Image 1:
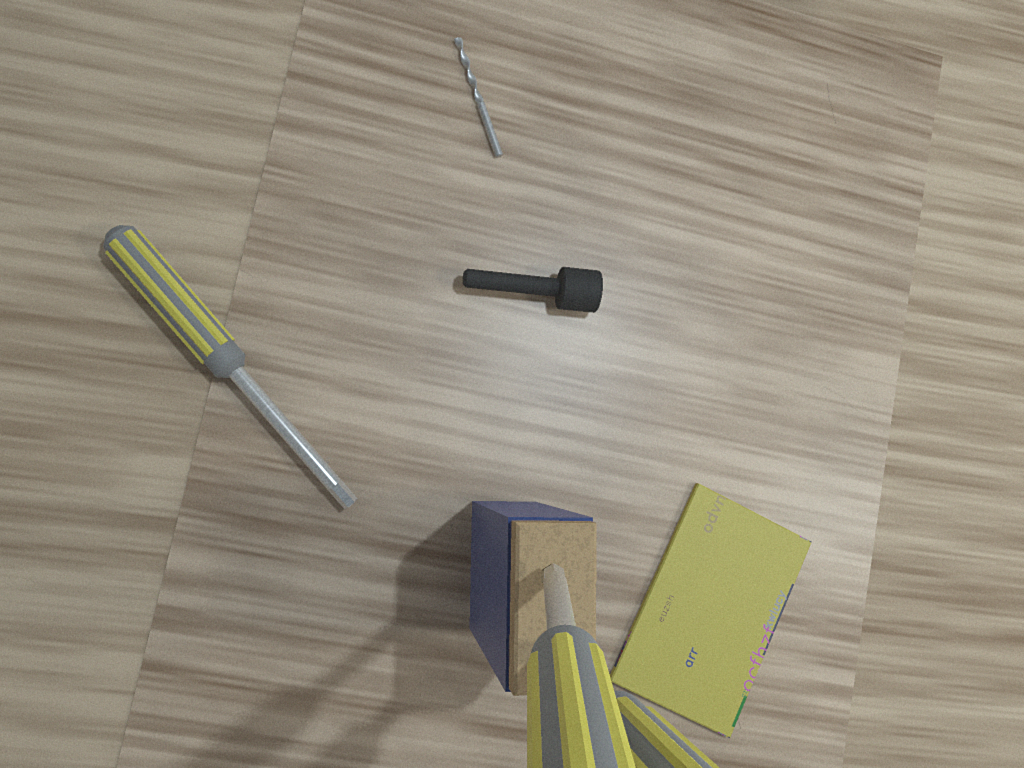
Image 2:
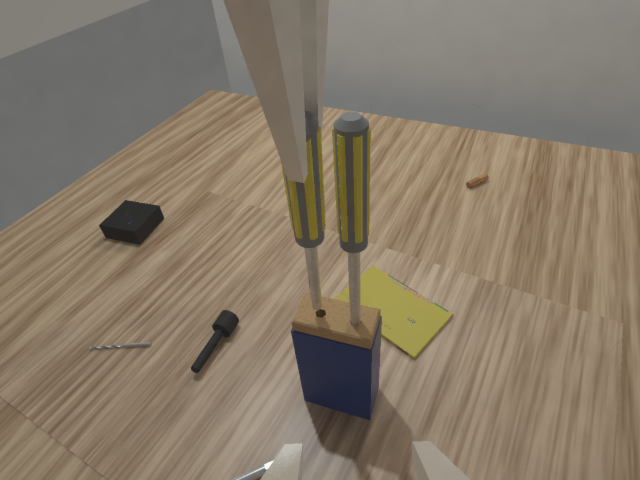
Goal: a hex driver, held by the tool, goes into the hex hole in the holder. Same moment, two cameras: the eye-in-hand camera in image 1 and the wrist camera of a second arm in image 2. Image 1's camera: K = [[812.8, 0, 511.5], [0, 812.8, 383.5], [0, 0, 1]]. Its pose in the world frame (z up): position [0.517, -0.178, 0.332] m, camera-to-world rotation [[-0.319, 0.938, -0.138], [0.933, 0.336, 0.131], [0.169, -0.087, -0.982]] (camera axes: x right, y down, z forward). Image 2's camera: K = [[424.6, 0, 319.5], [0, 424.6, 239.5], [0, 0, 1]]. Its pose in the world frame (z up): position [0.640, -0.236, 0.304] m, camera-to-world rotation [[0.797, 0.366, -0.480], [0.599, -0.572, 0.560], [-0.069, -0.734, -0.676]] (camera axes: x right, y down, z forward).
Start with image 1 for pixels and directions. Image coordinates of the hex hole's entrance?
[551, 575]
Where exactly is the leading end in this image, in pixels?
[553, 574]
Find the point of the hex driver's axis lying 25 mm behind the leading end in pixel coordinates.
[557, 597]
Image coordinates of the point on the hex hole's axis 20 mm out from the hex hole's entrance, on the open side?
[567, 586]
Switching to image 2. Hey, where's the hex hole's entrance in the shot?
[320, 313]
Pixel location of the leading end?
[316, 306]
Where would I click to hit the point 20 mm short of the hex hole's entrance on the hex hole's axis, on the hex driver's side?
[318, 291]
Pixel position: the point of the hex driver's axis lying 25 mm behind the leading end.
[314, 285]
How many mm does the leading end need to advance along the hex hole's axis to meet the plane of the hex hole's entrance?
7.6 mm
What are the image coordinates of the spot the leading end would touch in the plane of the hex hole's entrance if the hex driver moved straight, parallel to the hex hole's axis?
[317, 314]
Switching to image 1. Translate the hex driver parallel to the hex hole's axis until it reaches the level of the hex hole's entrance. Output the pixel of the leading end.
[548, 570]
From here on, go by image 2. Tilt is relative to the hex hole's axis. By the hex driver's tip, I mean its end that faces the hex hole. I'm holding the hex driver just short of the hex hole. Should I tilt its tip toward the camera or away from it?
Toward the camera.
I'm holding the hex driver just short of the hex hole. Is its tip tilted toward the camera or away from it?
Away from the camera.
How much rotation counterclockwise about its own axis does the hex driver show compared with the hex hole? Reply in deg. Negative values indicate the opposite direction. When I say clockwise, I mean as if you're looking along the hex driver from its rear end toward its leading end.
3
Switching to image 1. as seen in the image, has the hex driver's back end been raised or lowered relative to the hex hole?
it's been lowered.
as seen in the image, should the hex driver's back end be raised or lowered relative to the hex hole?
it should be raised.
